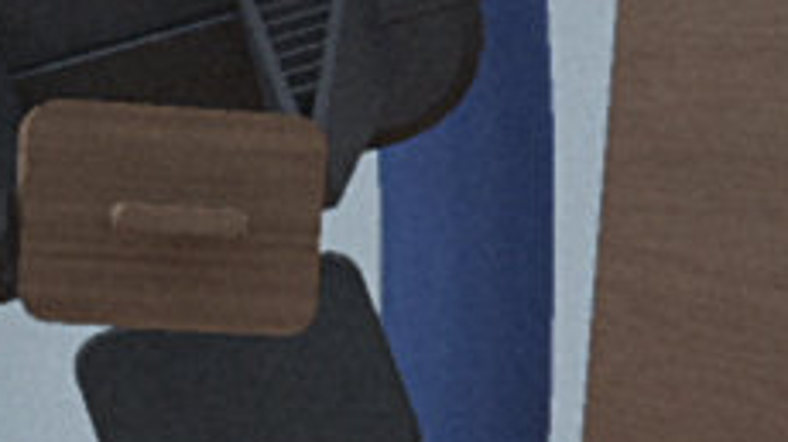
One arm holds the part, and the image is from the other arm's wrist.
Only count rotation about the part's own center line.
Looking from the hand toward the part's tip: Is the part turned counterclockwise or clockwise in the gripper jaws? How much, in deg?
counterclockwise, 20°
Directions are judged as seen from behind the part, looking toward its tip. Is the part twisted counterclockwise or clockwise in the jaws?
counterclockwise
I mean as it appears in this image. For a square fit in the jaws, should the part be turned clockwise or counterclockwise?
counterclockwise
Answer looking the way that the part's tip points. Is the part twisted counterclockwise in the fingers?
yes
